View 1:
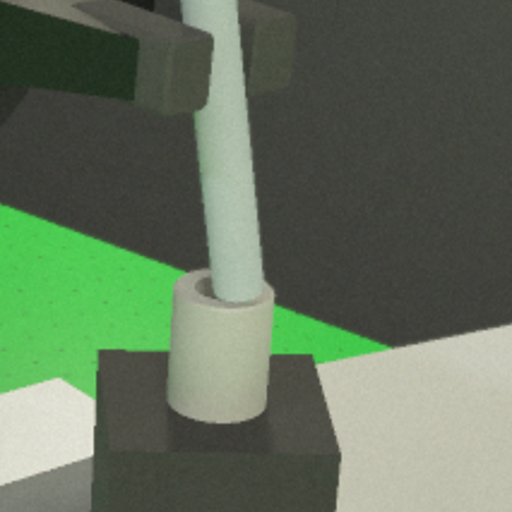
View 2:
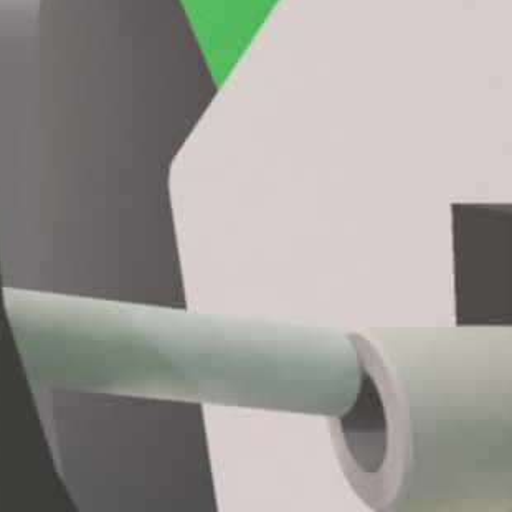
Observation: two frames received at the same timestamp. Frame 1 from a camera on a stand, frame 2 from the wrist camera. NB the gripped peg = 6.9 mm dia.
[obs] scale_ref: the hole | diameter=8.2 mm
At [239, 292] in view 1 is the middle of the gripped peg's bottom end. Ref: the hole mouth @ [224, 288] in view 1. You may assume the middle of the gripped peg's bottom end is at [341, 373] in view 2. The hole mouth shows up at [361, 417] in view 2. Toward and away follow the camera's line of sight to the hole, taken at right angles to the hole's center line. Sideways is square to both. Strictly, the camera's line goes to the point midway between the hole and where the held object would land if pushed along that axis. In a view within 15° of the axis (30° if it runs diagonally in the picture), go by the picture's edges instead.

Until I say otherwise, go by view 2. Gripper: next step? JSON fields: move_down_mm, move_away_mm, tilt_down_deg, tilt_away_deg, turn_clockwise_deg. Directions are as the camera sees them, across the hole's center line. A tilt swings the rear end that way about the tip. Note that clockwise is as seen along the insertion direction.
{"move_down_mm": 3.4, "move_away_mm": -0.9, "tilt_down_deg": 6, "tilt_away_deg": 12, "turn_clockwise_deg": 0}
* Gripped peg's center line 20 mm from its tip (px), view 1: [226, 167]
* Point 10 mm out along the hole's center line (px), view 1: [228, 221]
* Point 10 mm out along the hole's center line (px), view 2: [240, 419]
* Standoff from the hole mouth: 0.7 mm
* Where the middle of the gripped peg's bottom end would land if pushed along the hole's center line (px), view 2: [350, 373]
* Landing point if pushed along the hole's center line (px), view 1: [238, 297]
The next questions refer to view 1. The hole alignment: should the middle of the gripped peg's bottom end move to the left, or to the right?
Left
